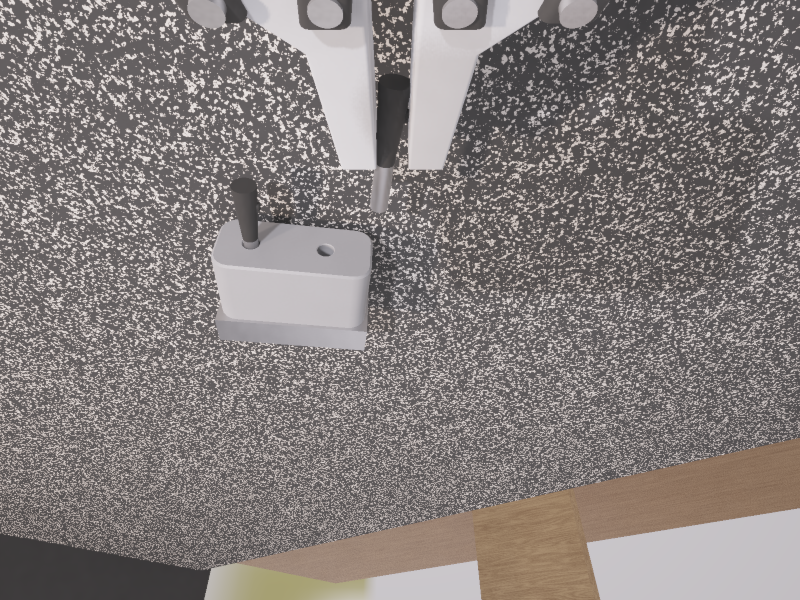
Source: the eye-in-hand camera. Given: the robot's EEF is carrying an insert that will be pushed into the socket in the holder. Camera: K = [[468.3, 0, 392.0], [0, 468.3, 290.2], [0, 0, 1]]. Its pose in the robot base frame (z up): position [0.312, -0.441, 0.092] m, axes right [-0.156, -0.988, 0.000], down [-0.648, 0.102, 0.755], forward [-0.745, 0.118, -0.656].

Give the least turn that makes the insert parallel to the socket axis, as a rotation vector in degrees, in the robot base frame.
[0, 0, 0]

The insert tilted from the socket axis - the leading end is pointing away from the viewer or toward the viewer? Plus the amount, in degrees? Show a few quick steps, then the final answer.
If it were straight, the insert would be seen about 51° from end-on
It's seen about 51° from end-on
Its rear end leans 51 - 51 = 0°
Answer: 0°

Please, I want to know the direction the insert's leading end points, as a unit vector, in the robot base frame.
[-0.96, 0.28, 0.00]

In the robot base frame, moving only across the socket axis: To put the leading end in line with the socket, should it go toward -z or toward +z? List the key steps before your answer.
Move to the right ≈ -13.3 mm, along [-0.29, -0.96, 0.00]
Move away from the viewer ≈ 10.1 mm, along [0.00, 0.00, -1.00]
z: -13.3 × 0.0 + 10.1 × -1.0 = -10.1 mm
Answer: -z

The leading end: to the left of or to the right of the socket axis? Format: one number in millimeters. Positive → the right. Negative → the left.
13.3

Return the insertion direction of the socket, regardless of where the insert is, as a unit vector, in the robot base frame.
[-0.96, 0.29, 0.00]

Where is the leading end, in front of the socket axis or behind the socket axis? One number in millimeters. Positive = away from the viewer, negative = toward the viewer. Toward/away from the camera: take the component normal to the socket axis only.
-10.1

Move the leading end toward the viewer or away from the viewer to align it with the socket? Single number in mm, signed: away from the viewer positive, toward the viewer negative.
10.1

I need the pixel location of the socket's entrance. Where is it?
[325, 250]

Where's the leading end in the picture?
[378, 207]

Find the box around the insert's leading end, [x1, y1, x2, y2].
[369, 201, 387, 213]

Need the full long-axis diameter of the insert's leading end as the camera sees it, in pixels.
18 px

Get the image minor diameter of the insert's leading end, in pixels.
11 px

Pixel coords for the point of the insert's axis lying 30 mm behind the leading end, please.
[394, 89]

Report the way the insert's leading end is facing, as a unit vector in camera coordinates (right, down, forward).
[-0.13, 0.65, 0.75]

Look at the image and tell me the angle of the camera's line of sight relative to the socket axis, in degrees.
46°

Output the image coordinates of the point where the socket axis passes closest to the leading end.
[328, 177]

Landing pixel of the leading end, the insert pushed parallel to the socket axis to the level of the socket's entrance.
[368, 278]

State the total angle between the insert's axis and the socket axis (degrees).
0°
